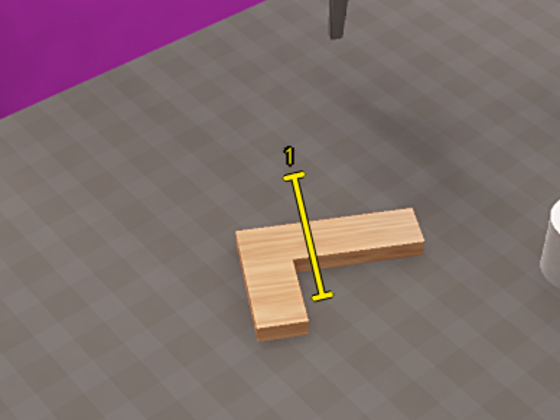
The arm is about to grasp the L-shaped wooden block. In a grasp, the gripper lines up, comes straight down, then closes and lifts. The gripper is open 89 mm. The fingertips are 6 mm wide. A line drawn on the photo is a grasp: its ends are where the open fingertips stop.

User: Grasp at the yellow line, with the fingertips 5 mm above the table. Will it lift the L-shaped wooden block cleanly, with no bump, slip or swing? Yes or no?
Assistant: Yes
